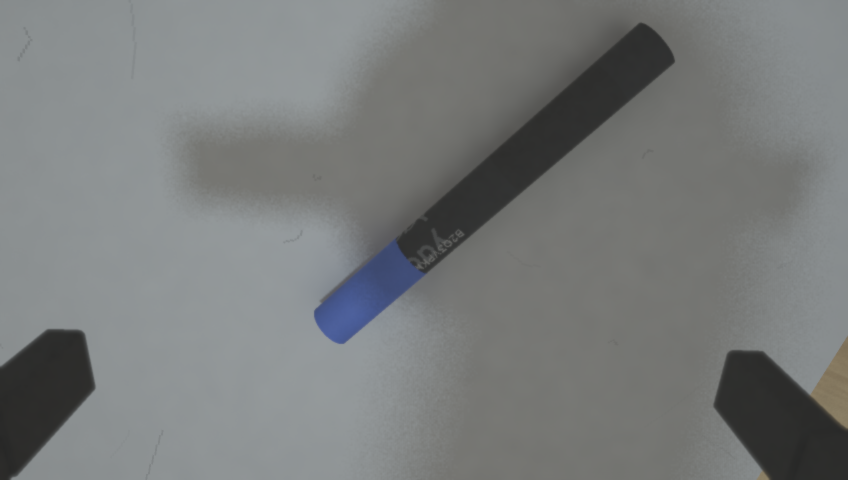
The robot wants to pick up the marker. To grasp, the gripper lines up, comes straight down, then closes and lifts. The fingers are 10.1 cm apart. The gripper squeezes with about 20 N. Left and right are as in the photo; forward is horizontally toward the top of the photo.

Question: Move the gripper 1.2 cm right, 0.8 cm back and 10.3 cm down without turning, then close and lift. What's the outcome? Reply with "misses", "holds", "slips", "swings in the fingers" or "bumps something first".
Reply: holds

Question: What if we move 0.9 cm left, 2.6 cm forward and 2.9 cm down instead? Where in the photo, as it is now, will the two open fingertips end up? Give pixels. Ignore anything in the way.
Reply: (101, 161) and (625, 180)
